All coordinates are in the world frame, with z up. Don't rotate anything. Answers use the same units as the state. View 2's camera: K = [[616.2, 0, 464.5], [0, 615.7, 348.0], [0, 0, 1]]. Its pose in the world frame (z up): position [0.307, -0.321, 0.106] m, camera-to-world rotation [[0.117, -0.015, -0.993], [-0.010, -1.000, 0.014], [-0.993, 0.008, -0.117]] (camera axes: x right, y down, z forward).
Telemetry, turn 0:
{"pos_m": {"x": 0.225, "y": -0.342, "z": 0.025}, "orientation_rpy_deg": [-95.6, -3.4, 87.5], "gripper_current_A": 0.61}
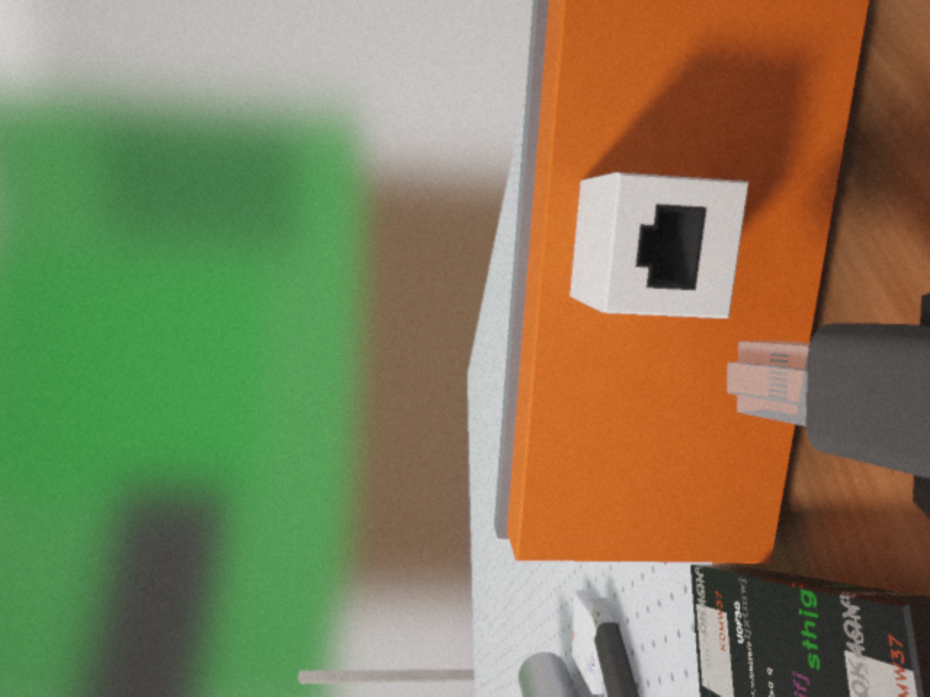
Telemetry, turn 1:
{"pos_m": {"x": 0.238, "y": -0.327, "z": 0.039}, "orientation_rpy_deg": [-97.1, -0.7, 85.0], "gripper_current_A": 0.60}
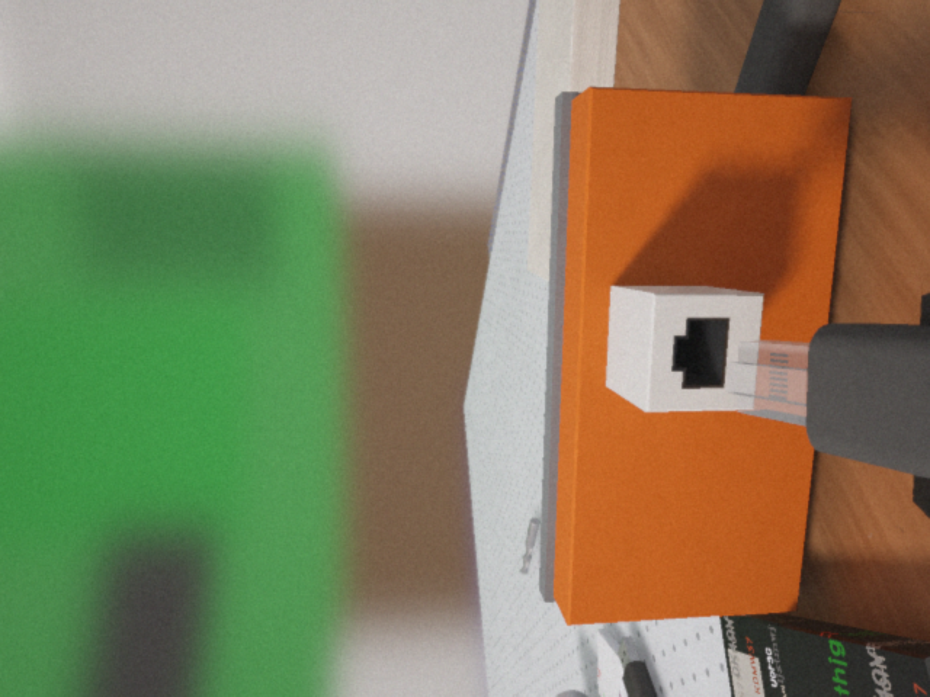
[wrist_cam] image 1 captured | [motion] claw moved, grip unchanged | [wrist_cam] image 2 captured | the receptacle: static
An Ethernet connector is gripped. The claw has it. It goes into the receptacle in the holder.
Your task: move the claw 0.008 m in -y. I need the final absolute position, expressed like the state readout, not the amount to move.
{"x": 0.238, "y": -0.335, "z": 0.039}
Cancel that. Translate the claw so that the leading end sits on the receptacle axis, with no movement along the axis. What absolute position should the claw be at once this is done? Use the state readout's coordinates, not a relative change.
{"x": 0.238, "y": -0.326, "z": 0.040}
